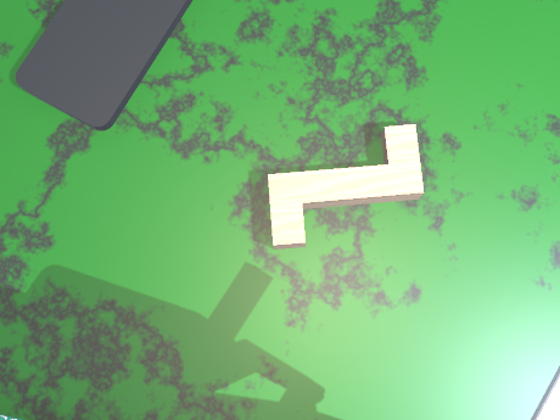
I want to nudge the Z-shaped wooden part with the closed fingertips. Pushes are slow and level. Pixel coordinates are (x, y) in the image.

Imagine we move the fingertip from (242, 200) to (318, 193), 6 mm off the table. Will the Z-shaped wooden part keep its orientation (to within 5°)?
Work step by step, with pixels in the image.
In the image, it goes mostly right.
The center of mass is at (344, 187).
The push's line passes through the center of mass.
Pushing right, through the center of mass, slides it with almost no turn.
Answer: Yes.
